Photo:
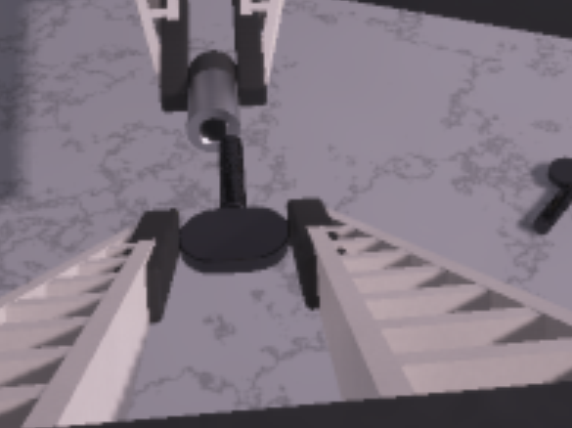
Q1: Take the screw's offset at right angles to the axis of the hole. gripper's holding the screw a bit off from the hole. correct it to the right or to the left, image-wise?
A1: to the left
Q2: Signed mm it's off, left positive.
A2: -4.2 mm
